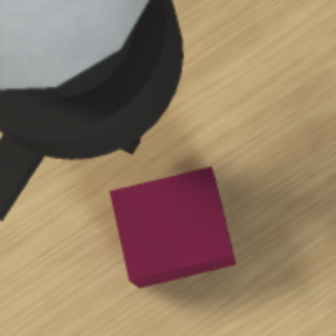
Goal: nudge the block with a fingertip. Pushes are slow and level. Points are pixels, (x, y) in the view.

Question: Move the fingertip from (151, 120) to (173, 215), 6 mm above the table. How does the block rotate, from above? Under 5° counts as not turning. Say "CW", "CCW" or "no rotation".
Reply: no rotation
